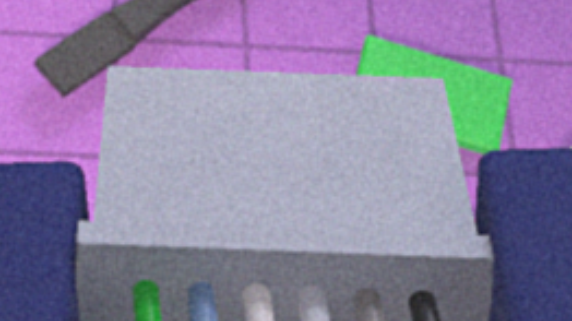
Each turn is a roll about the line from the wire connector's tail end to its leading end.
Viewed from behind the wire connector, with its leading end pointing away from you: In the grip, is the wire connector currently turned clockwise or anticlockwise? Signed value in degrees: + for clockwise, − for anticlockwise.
5
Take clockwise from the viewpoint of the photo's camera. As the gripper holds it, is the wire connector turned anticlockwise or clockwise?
clockwise
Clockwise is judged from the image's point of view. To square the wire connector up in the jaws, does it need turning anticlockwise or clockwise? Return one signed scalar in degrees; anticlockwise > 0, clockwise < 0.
5
